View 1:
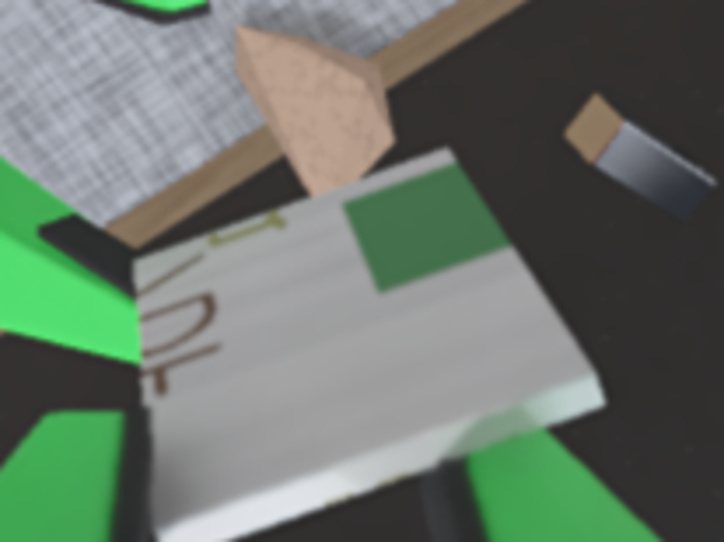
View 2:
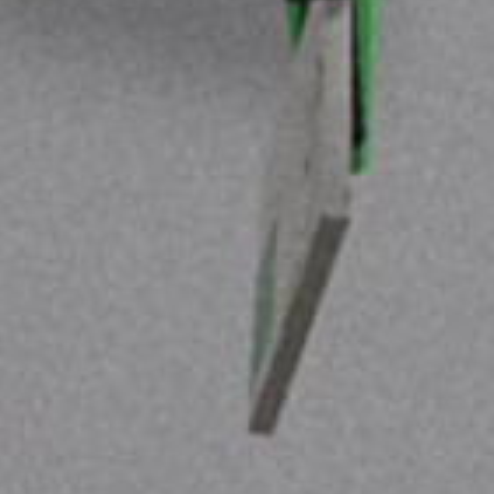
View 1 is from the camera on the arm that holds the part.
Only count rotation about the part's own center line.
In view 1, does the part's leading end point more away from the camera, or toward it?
Away

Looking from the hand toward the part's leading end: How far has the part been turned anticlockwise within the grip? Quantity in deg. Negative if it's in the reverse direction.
19

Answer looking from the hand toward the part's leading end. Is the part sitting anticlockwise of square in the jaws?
Yes

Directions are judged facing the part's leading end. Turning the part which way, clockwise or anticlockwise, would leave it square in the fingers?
Anticlockwise
